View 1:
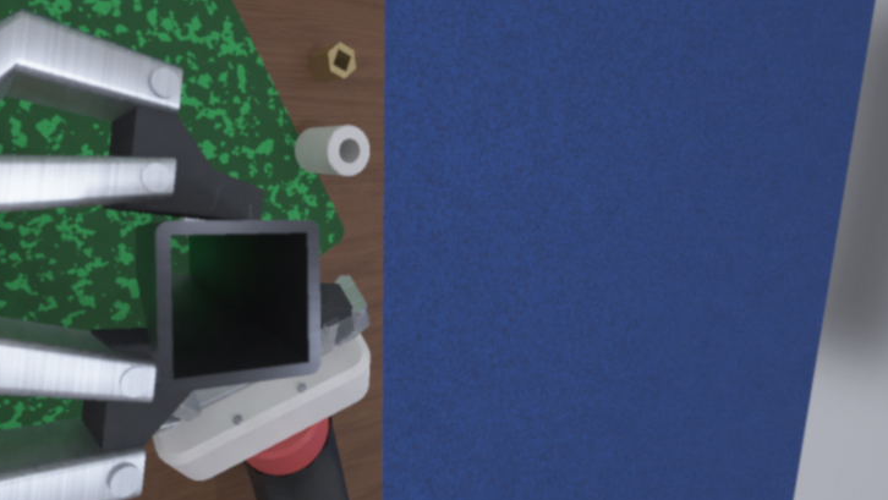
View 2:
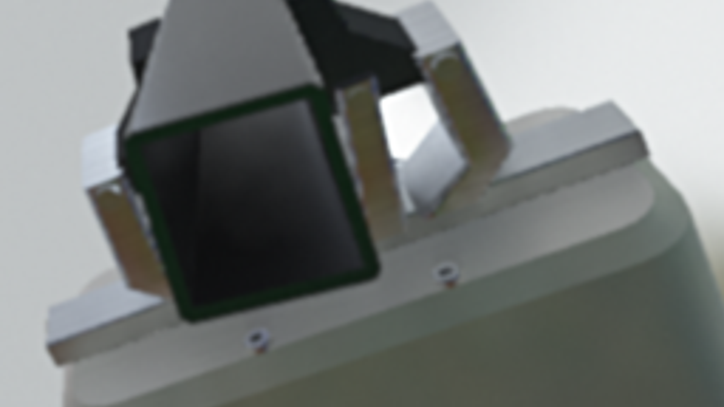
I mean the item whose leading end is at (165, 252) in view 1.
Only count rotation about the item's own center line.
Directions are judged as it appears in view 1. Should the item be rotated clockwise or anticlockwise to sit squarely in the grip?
clockwise
